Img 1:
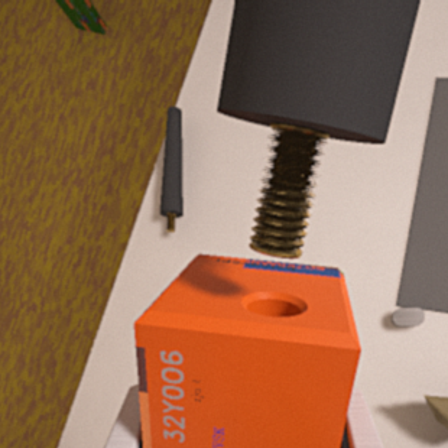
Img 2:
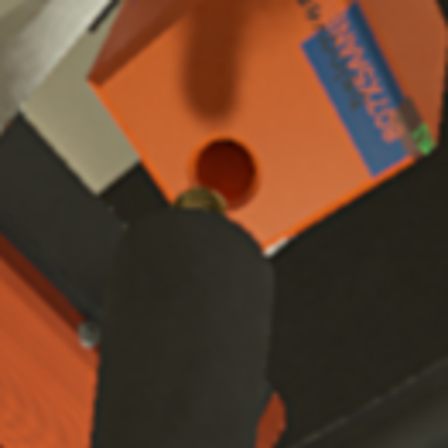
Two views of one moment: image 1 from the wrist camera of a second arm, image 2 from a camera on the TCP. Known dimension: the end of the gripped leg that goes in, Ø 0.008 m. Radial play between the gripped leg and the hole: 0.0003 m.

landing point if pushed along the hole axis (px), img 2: (209,178)
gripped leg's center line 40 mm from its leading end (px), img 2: (174,425)
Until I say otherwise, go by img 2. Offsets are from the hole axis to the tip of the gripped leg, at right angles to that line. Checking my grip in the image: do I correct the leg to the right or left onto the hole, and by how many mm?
Right, 1.7 mm
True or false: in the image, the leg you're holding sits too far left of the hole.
True
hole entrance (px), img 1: (274,303)
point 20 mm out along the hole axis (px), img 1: (288,164)
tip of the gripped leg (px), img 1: (274,251)
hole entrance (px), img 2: (224,174)
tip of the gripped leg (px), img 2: (198,213)
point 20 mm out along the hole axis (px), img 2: (197,258)
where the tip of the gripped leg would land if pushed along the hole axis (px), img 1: (269,308)
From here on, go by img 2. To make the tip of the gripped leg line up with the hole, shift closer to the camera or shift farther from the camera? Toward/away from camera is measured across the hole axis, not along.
closer
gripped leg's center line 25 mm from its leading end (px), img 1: (318,39)
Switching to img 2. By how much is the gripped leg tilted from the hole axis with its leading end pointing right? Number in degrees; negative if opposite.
-7
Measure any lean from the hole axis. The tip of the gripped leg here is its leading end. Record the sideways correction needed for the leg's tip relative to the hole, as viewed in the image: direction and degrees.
Right, 7°
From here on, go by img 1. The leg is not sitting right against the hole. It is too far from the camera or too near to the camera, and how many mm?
Too near to the camera, by 2.1 mm.
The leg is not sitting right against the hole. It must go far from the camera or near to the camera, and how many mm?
Far from the camera, by 2.1 mm.
